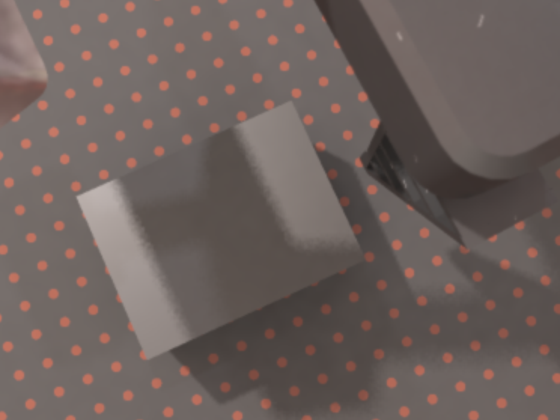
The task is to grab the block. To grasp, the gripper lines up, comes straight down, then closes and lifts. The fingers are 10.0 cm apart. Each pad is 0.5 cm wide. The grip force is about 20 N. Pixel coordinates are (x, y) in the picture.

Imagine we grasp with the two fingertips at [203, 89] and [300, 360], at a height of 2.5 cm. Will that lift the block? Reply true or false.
true
